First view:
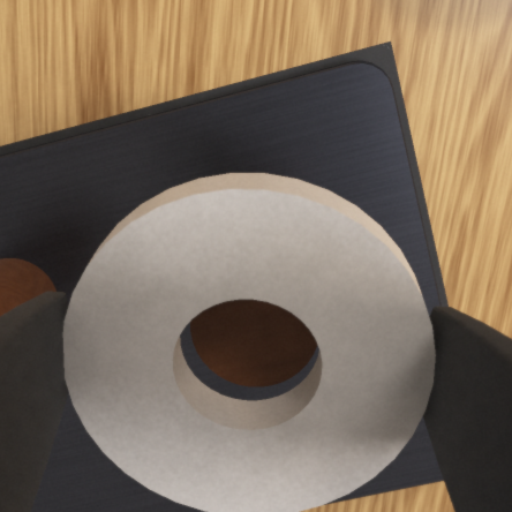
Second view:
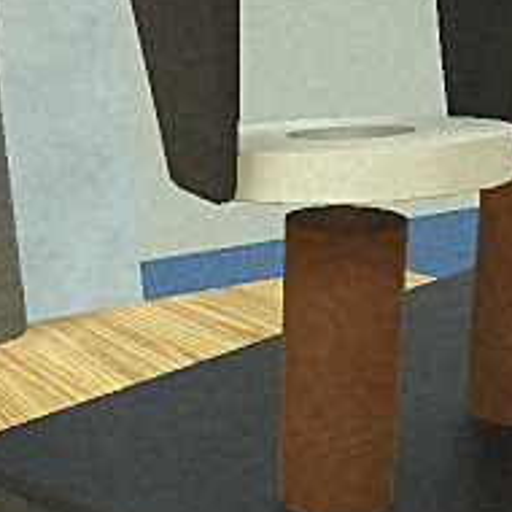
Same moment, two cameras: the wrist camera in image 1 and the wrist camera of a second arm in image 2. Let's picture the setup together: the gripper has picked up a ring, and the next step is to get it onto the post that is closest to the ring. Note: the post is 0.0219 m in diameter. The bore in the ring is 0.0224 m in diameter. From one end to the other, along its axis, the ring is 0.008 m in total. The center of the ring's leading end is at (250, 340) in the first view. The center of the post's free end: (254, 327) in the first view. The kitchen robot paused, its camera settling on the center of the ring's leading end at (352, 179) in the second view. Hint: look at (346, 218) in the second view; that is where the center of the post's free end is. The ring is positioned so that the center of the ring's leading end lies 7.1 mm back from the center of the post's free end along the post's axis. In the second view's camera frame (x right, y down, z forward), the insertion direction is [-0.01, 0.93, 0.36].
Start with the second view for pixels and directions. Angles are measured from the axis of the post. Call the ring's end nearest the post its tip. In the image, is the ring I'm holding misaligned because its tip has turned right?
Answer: Yes
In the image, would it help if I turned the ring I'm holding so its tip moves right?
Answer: No
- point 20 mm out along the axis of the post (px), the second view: (351, 103)
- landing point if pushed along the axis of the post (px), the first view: (252, 323)
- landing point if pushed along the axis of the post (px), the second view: (351, 219)
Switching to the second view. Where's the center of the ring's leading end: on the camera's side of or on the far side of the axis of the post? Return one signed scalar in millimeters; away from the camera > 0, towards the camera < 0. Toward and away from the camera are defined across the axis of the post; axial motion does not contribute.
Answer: 0
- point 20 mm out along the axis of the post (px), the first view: (246, 381)
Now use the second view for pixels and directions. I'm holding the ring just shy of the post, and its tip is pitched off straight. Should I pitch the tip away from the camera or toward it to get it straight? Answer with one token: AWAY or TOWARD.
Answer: AWAY
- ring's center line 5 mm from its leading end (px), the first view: (248, 356)
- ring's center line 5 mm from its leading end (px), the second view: (351, 150)
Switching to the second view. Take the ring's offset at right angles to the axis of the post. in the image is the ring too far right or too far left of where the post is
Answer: too far right
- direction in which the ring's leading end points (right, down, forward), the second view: [0.05, 0.95, 0.30]
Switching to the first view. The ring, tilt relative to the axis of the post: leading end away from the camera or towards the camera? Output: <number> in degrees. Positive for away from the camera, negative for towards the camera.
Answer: -5
